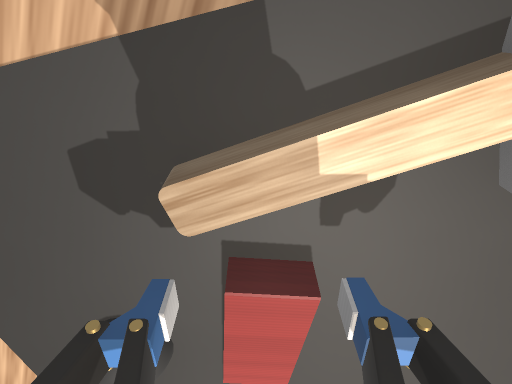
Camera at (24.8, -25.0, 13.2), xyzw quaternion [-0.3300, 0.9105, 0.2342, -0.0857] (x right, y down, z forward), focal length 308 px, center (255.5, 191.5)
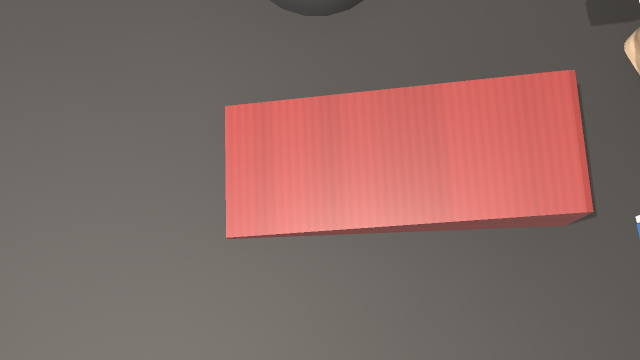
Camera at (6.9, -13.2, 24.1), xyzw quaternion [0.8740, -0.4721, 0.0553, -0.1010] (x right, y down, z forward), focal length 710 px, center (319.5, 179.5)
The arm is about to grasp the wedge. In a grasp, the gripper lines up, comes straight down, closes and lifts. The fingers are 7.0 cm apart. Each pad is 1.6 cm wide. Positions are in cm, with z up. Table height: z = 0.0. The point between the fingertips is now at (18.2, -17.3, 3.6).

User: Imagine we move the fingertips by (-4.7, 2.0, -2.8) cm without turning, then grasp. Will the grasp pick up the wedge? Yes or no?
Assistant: No
